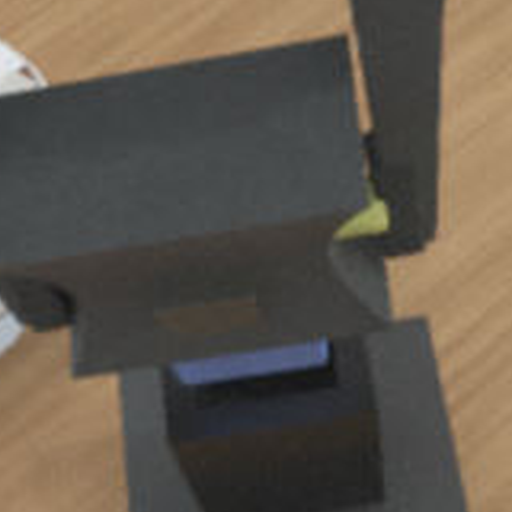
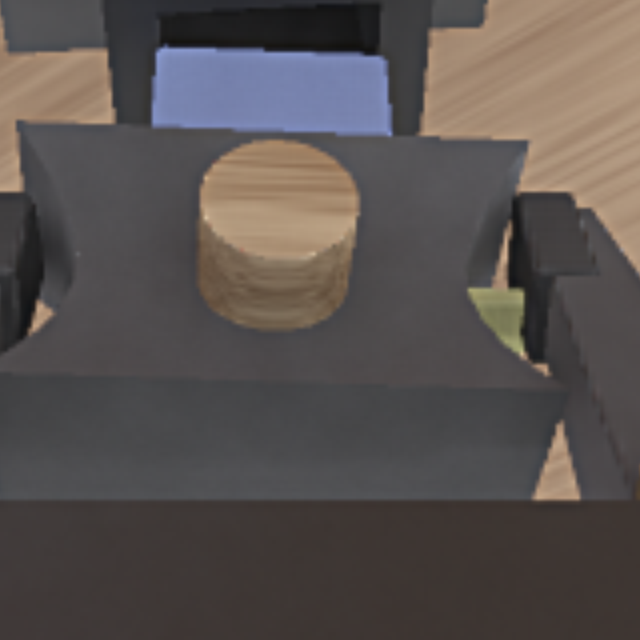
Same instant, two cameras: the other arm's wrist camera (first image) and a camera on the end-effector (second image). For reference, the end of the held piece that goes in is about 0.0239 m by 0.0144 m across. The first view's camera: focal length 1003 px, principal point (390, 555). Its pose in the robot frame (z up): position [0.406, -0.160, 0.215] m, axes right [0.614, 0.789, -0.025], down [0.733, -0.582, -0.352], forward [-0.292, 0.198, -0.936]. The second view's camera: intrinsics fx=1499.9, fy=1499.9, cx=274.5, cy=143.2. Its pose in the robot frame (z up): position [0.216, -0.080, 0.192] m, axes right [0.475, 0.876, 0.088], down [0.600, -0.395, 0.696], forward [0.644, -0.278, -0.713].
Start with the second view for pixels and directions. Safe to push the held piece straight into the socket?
No. Swing the held piece's tail end 5° right, pivoting on its tip. Turn it 3° counterclockwise, as seen from its tail end. Shift the held piece 0.07 cm right and 0.06 cm away from the camera. Then push it straight in.
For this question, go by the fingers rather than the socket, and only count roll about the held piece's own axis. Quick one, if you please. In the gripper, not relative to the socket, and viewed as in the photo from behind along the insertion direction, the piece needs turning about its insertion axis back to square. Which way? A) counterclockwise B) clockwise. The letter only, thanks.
A
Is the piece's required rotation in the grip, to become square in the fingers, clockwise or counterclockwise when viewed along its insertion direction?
Counterclockwise
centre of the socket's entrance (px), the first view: (264, 361)
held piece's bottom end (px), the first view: (253, 337)
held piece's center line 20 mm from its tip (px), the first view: (221, 269)
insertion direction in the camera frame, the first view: [0.02, 0.35, 0.94]
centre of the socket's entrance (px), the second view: (269, 59)
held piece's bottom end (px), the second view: (268, 97)
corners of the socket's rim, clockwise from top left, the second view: (156, 14), (381, 1), (375, 102), (164, 115)
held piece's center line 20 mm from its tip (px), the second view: (267, 239)
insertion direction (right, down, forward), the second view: [-0.09, -0.70, 0.71]
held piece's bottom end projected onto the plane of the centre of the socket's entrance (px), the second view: (263, 56)
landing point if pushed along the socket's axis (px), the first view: (259, 359)
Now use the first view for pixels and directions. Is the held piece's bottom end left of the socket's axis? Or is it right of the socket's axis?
left
